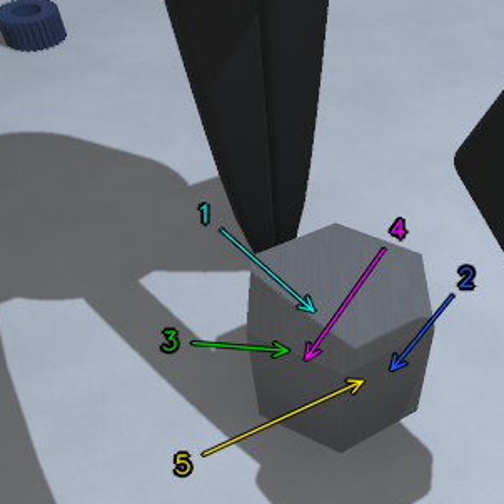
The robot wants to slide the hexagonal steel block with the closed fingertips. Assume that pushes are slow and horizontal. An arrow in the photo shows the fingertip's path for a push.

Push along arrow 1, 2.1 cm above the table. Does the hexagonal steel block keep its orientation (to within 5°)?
Yes
